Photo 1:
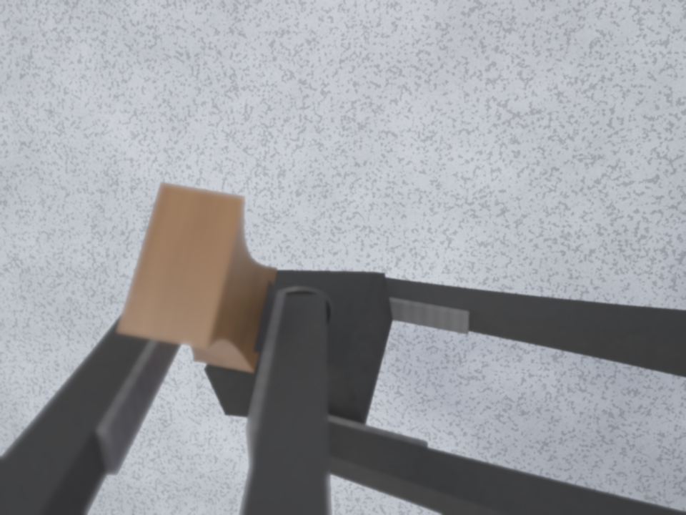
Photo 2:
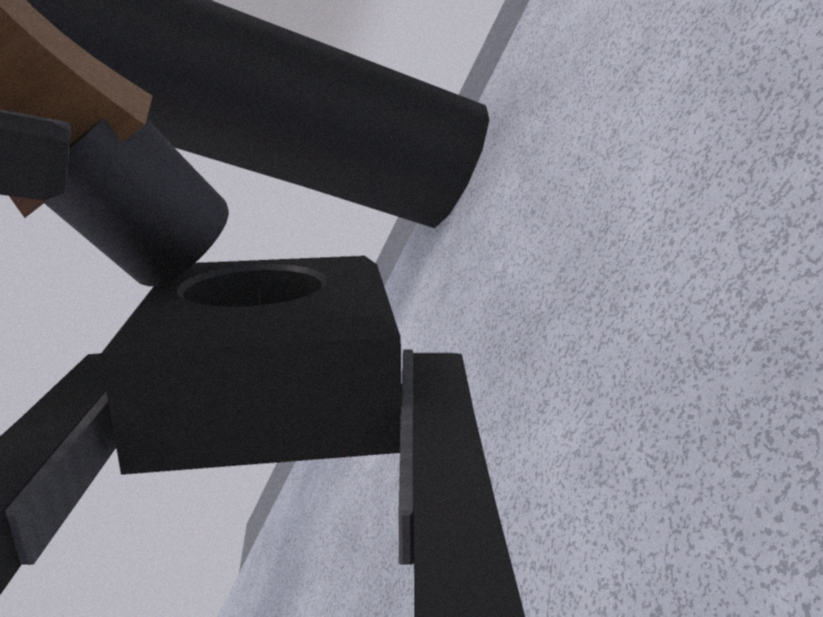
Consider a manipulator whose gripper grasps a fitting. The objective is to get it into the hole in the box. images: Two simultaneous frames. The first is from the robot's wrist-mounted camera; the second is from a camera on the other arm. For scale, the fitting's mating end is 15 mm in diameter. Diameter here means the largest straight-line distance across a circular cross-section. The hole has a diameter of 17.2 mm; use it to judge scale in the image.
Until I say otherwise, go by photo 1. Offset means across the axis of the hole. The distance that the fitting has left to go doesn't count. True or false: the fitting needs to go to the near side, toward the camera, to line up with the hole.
False

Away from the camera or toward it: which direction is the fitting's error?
Toward the camera.

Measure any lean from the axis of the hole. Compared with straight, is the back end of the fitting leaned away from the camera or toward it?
Toward the camera

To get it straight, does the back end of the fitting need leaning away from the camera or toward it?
Away from the camera

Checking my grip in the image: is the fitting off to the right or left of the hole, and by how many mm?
Left, 8 mm

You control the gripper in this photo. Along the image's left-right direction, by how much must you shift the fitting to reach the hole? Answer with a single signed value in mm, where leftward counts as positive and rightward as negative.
-8 mm
